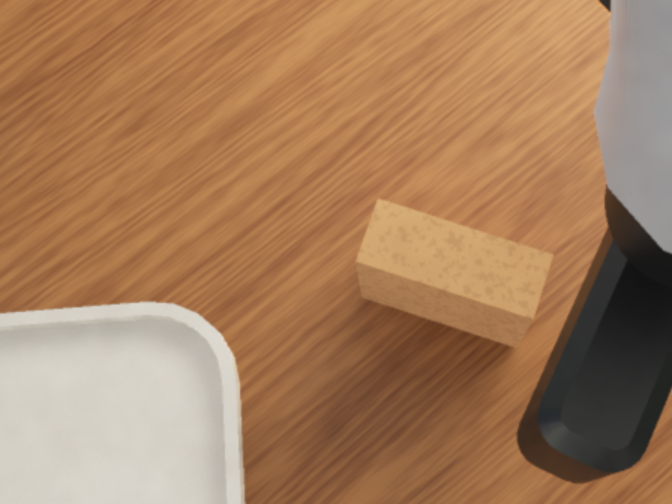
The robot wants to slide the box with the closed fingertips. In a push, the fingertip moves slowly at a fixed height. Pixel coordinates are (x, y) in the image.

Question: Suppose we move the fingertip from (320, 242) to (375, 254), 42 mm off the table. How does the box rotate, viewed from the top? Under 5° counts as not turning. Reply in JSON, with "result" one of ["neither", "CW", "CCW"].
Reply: {"result": "neither"}
